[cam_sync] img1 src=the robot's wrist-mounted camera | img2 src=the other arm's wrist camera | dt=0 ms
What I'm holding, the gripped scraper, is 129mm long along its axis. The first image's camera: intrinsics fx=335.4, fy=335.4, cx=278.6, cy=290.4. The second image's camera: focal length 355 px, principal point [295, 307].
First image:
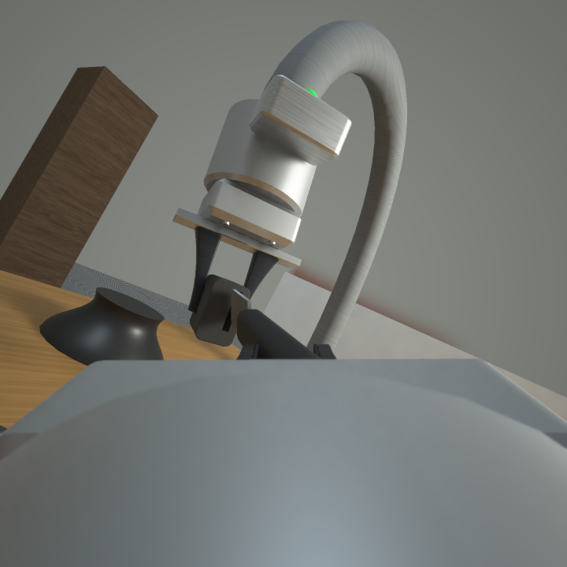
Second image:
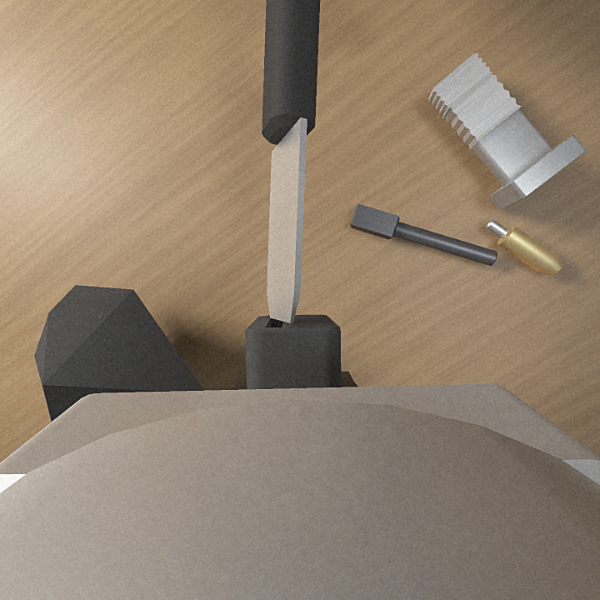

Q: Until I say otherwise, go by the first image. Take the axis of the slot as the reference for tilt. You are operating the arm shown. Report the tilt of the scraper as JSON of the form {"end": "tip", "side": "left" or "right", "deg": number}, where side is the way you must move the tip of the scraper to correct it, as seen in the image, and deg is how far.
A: {"end": "tip", "side": "left", "deg": 4}
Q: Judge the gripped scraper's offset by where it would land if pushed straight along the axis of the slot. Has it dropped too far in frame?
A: No
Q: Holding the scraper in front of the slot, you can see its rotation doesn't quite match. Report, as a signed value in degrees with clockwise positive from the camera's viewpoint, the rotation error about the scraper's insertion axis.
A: -21 degrees
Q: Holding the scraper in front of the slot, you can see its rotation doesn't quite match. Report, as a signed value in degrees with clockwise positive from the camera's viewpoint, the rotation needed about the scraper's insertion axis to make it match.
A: +21 degrees
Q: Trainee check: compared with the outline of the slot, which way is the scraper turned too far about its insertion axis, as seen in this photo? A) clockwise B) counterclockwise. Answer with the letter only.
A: B
